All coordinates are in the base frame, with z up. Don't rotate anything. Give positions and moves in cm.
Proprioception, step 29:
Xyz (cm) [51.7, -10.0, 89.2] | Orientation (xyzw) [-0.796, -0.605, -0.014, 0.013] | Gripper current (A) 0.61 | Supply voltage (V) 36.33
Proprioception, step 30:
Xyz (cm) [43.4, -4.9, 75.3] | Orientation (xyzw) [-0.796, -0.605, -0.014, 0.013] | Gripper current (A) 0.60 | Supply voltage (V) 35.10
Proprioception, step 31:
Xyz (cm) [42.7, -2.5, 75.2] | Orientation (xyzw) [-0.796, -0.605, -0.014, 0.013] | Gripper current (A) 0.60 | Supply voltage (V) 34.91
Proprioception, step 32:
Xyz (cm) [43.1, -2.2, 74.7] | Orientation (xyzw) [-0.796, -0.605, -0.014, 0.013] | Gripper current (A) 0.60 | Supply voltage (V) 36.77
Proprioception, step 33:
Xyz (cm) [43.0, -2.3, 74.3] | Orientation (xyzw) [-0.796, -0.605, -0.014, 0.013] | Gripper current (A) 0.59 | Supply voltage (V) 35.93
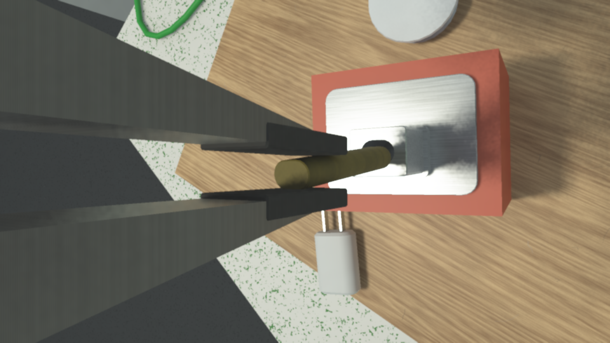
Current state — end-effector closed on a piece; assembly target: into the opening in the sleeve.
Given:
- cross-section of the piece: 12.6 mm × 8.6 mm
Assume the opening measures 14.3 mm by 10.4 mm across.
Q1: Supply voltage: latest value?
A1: 35.93 V
